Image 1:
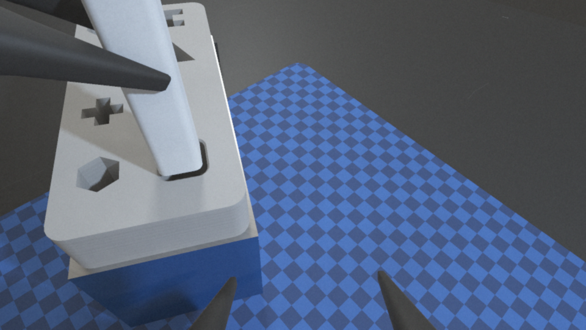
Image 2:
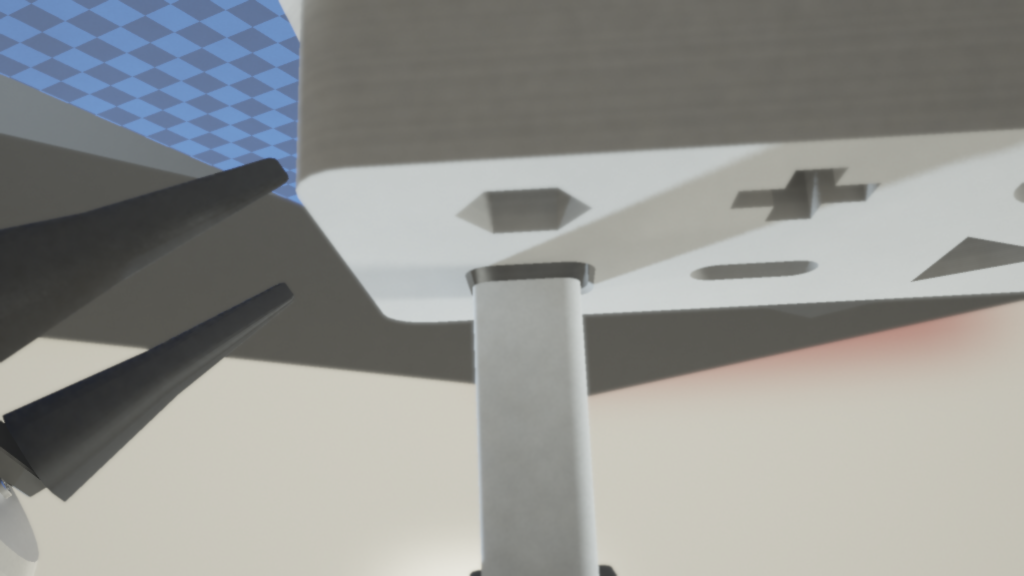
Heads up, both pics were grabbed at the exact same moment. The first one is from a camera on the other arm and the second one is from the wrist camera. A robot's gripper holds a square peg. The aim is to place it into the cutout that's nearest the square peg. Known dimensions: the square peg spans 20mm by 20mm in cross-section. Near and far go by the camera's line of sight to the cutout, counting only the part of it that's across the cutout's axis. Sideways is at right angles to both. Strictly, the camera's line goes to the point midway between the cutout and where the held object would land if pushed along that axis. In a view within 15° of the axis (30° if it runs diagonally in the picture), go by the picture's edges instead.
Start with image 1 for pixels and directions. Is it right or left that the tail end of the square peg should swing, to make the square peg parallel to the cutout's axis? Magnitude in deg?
1 degree right
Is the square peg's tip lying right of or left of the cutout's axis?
left
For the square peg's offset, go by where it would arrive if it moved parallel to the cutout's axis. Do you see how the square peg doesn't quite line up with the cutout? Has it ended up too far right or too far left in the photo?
It's ended up too far left.
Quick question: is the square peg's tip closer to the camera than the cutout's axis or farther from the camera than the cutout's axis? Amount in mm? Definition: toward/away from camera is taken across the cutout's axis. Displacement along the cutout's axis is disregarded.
0.7 mm closer
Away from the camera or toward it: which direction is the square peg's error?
Toward the camera.
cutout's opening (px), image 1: (182, 158)
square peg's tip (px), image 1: (179, 156)
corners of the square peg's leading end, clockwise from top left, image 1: (157, 145), (198, 138), (203, 169), (159, 177)
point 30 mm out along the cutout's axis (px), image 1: (167, 114)
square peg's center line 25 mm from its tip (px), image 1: (166, 120)
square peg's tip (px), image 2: (527, 295)
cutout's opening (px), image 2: (531, 282)
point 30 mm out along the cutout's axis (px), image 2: (538, 437)
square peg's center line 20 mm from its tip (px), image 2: (532, 397)
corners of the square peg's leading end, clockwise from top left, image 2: (471, 282), (580, 276), (578, 306), (480, 311)
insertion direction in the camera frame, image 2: [-0.04, -0.96, 0.28]
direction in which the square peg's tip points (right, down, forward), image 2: [-0.04, -0.96, 0.29]
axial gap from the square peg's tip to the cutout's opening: 2.7 mm
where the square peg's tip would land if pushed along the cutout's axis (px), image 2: (526, 281)
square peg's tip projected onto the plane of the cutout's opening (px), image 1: (180, 160)
